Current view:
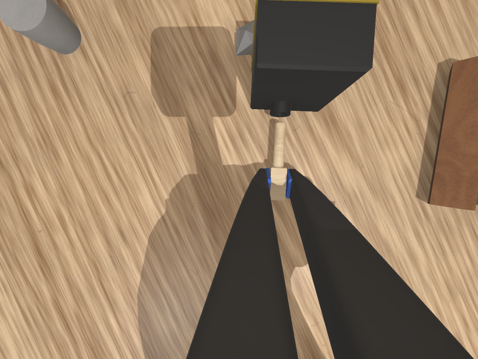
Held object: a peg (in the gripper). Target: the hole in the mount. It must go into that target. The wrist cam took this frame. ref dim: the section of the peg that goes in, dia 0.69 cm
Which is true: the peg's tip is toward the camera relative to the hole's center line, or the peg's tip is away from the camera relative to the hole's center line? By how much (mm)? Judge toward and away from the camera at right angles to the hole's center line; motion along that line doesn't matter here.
Hard to tell from this view: probably between 8.0 mm toward and 2.0 mm away. I'd look again from closer, or from another side.
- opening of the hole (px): (280, 114)
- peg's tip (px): (280, 123)
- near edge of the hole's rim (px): (280, 113)
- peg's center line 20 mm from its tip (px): (278, 155)
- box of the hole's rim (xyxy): [273, 113, 286, 116]
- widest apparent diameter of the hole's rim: 12 px
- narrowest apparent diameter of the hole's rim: 3 px
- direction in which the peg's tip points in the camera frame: [0.05, -1.00, -0.06]
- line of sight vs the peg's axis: 79°
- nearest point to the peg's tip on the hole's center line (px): (279, 122)
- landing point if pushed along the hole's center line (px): (281, 114)
